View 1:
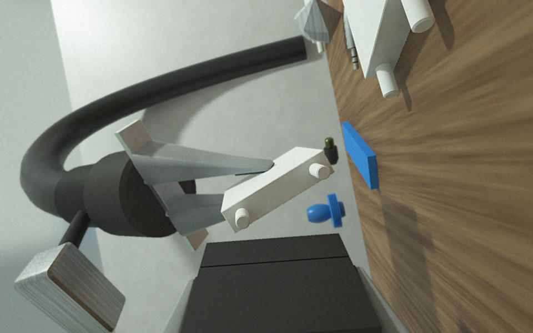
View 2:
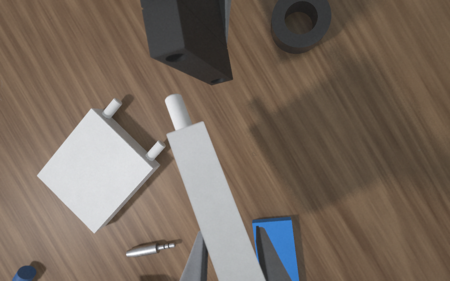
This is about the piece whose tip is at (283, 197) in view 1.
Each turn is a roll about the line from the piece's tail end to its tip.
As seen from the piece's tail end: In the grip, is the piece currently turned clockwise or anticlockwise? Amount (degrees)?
clockwise, 6 deg

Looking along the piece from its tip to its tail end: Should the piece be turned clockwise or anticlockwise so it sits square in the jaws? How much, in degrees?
clockwise, 6 deg

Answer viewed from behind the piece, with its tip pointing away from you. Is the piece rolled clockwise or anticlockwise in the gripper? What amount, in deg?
clockwise, 6 deg
